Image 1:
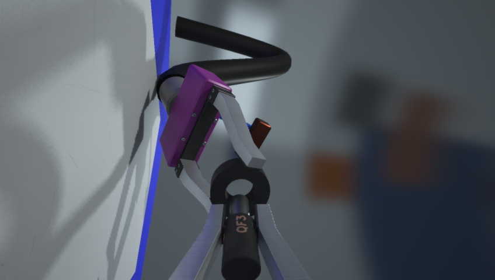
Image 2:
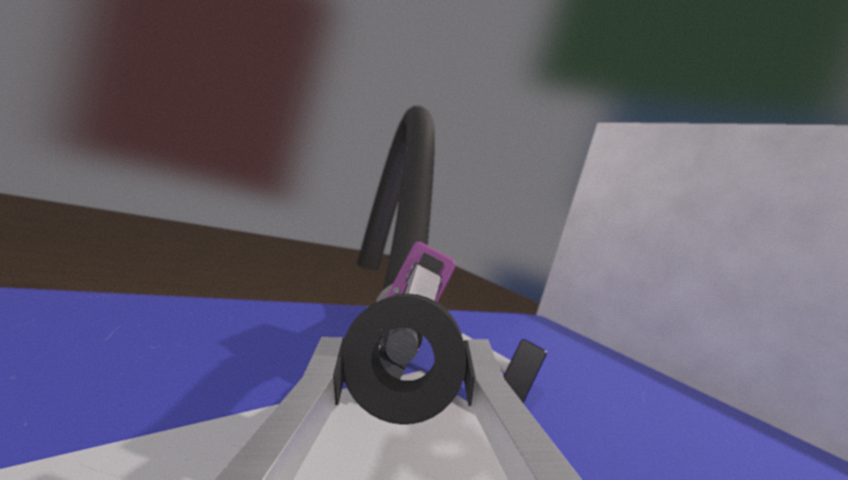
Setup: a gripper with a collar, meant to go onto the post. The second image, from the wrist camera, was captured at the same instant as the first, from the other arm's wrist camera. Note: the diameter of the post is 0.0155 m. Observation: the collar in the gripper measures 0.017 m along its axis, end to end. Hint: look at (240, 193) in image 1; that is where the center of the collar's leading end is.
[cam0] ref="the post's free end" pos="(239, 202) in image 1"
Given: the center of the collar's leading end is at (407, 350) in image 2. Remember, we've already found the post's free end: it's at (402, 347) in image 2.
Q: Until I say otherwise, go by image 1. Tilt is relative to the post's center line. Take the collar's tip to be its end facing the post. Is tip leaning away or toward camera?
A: toward
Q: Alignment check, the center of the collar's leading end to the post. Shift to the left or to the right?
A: Left
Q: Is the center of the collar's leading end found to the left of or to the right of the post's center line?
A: Right
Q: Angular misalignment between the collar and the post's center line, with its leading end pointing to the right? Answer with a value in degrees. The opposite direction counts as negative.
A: 3.8
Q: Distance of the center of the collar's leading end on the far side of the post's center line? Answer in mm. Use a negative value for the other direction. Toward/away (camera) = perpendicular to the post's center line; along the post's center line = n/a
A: -1.9
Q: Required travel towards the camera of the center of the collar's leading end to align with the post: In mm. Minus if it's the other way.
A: -1.9
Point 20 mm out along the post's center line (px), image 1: (238, 188)
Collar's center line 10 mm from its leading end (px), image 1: (239, 187)
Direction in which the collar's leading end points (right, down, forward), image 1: [0.12, 0.27, -0.96]
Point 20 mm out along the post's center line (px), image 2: (401, 357)
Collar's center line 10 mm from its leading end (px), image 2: (404, 356)
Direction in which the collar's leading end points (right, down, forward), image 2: [0.08, 0.06, 1.00]
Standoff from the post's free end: 9.9 mm
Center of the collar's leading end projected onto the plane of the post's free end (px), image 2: (407, 346)
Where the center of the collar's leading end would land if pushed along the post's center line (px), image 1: (240, 200)
